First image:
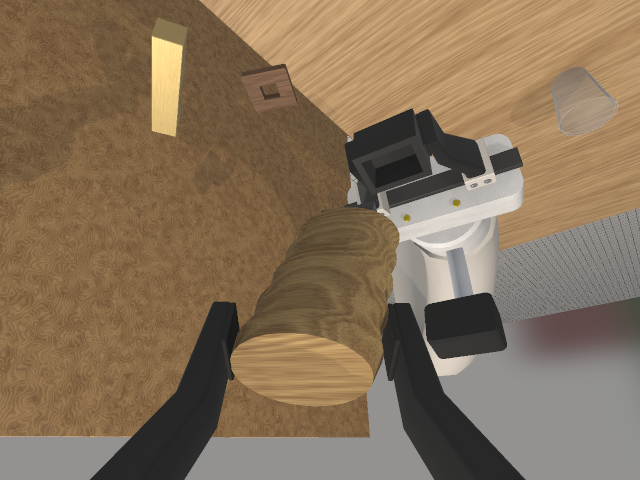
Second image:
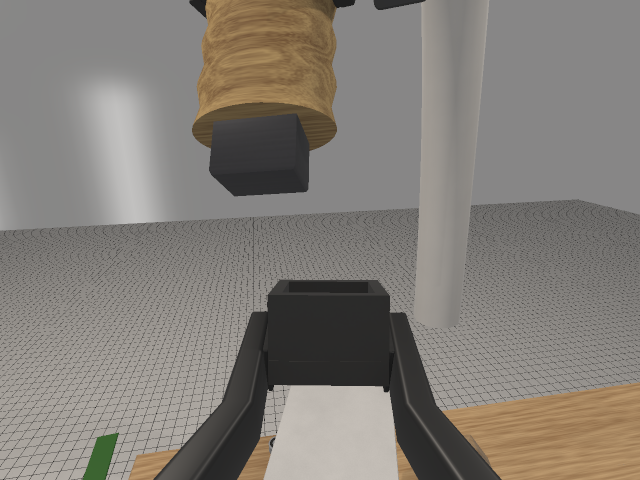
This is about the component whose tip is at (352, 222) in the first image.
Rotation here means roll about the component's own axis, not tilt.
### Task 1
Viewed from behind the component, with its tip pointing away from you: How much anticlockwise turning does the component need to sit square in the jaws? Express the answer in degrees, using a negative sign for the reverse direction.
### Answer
-19
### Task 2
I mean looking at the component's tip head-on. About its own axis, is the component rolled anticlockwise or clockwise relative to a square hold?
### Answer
clockwise
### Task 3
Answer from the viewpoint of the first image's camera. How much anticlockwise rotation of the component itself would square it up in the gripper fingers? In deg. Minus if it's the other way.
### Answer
-19
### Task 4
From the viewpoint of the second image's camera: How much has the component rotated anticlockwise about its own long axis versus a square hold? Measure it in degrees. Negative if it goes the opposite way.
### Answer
-19
